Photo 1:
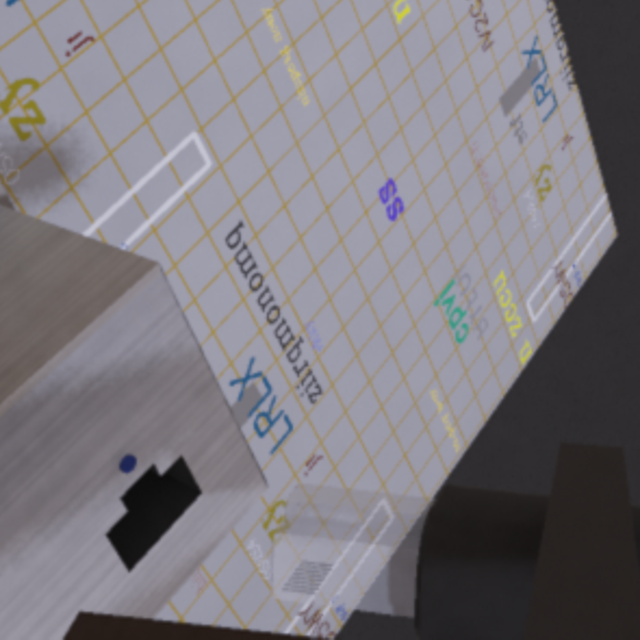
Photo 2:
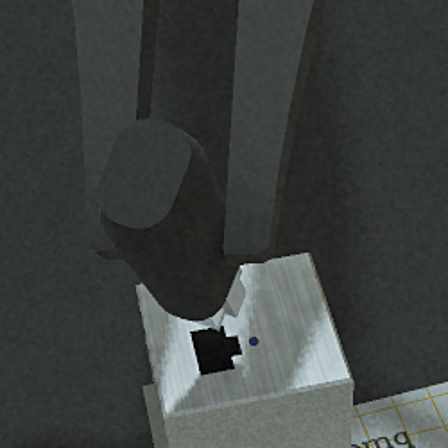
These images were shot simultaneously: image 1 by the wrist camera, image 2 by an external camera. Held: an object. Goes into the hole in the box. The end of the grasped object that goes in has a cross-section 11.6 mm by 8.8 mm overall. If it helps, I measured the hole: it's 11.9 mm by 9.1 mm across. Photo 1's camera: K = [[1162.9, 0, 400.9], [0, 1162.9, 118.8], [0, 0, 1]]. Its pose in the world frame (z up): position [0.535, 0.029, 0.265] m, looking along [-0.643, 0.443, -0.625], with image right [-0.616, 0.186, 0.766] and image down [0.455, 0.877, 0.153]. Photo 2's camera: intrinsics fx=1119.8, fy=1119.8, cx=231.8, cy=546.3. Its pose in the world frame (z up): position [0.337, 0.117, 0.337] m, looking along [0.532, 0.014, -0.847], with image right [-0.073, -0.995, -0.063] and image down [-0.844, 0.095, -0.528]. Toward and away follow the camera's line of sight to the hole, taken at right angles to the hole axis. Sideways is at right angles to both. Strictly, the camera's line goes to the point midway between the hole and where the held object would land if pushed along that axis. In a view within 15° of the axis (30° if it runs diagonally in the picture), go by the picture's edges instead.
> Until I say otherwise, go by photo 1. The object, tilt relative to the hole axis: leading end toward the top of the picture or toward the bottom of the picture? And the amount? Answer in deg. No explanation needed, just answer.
20° down

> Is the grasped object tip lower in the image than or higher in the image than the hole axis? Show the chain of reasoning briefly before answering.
Leading end at (288, 543), hole at (155, 512)
Gap along the axis ≈ 18.3 mm
Pushed straight in, it lands at (174, 481)
Its miss has a component of 36.6 px toward the top of the picture
Scale that way ≈ 9.49 px/mm
Offset = 36.6 / 9.49 = 3.9 mm
Answer: higher

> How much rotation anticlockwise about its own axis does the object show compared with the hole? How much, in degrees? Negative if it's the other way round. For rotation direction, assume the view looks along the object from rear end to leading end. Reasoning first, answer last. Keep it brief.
Across its leading end, its midline runs from (286, 585) to (290, 501)
Matched to the hole, that would run from (294, 566) to (282, 518)
So it's rolled about 36° clockwise
Answer: -36

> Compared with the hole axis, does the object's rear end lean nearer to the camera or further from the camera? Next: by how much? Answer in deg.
21° further

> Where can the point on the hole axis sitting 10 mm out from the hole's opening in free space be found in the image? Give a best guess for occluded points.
(215, 547)

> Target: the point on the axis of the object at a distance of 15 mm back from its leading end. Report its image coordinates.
(430, 560)

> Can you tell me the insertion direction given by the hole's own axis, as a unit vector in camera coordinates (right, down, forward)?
[-0.77, -0.15, 0.62]

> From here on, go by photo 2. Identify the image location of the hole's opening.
(212, 350)

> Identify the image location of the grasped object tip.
(214, 295)

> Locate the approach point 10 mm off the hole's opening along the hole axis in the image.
(208, 314)

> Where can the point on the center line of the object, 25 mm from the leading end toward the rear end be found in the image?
(187, 250)

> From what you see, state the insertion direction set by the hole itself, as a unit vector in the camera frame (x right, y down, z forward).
[0.06, 0.53, 0.85]

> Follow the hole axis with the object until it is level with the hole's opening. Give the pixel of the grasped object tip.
(221, 362)

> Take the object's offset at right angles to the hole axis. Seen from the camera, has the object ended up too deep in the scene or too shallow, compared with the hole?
Too shallow
